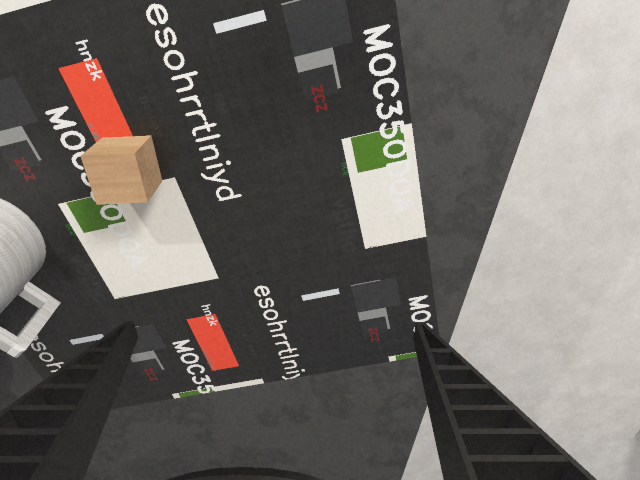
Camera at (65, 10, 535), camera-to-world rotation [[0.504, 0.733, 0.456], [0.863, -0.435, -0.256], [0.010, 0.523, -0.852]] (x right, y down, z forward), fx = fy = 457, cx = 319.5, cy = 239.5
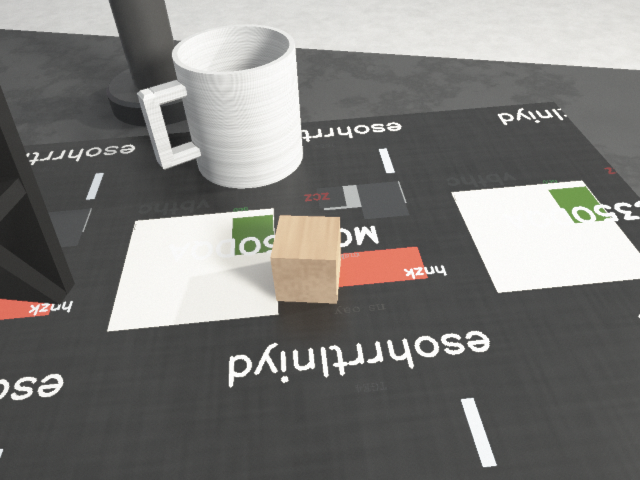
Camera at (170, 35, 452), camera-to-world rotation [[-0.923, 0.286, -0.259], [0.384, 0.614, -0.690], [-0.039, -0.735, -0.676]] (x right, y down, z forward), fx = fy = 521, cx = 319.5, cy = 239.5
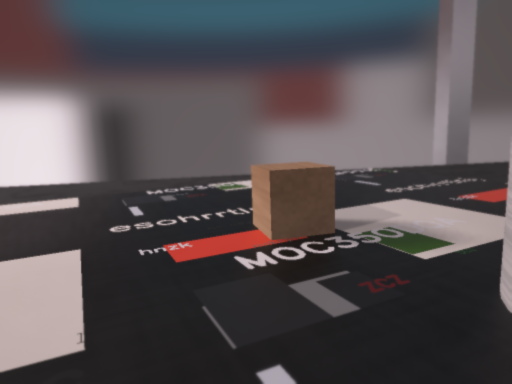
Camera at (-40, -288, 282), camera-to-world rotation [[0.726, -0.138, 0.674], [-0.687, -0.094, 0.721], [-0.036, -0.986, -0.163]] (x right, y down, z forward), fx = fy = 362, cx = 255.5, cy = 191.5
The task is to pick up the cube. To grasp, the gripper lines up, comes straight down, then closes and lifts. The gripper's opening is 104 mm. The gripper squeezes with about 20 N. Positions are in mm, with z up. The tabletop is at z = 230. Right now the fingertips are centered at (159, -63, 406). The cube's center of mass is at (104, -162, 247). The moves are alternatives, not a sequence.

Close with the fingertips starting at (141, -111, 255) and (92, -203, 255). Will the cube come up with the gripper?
Yes

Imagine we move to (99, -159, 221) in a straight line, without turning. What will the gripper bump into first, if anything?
The table

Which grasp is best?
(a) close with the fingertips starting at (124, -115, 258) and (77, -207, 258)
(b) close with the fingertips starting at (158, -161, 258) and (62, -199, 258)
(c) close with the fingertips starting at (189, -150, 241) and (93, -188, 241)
(a)
